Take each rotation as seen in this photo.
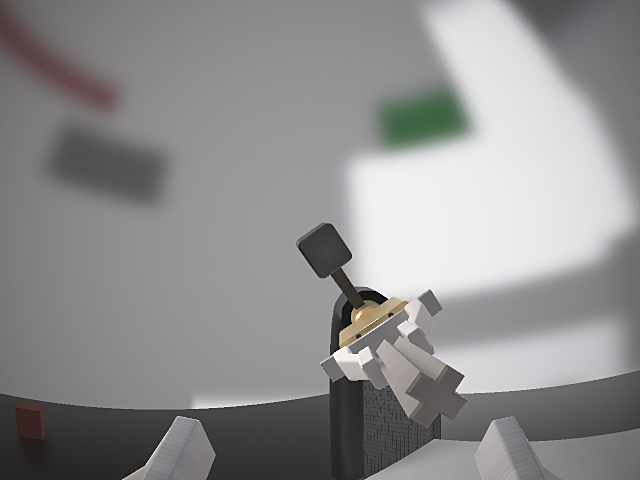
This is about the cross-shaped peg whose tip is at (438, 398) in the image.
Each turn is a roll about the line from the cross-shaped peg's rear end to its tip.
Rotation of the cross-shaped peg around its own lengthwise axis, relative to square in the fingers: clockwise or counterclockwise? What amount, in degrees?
Counterclockwise, 22°
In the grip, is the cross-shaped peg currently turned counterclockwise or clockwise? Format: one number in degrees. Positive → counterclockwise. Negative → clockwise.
22
